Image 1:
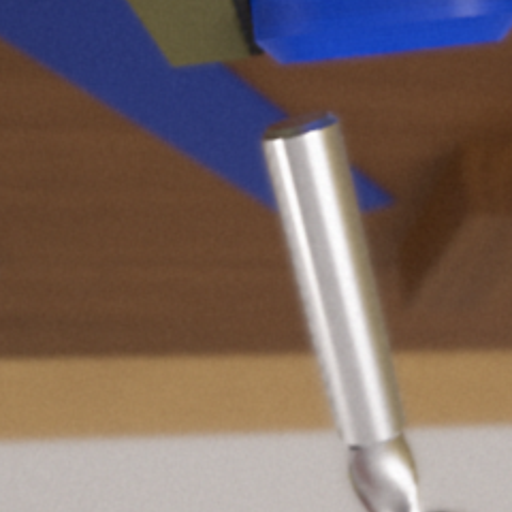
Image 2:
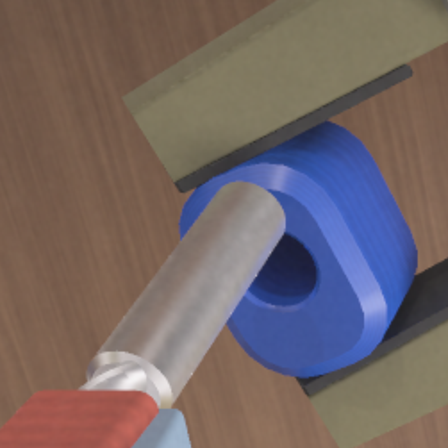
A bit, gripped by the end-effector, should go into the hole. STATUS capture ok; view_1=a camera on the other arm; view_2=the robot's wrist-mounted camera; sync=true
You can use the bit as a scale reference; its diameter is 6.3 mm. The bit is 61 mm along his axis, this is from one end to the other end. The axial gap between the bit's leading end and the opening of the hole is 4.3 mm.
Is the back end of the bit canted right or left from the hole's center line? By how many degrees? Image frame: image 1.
7° right
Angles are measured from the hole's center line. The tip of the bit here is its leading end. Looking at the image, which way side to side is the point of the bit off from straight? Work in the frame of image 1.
Left
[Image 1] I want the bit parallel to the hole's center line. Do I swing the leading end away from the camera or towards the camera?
away
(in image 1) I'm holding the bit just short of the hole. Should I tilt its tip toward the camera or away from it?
Away from the camera.
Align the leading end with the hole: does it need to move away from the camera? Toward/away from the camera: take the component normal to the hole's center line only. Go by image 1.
yes
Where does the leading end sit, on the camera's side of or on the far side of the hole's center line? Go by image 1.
camera's side
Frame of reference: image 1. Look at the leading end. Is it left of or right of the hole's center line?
left
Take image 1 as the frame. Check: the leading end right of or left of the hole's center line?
left
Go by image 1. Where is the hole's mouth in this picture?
(376, 53)
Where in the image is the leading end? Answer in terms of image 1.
(297, 120)
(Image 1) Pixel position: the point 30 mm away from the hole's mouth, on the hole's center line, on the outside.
(407, 418)
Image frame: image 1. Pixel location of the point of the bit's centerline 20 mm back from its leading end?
(354, 356)
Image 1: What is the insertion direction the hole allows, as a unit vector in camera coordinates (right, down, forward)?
[-0.10, -0.93, -0.36]
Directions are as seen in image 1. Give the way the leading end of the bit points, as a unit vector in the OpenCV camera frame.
[-0.23, -0.85, -0.47]
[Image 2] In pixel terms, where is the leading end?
(252, 211)
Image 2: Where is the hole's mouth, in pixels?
(275, 270)
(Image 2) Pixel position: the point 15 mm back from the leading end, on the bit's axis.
(189, 301)
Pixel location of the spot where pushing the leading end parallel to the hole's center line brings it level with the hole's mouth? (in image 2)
(266, 195)
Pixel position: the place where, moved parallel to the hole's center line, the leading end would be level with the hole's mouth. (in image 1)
(291, 62)
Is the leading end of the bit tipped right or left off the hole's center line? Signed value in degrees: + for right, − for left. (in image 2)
5
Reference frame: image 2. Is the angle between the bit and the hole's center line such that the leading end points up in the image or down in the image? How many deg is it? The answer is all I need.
9° up
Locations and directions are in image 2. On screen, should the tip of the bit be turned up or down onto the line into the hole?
down
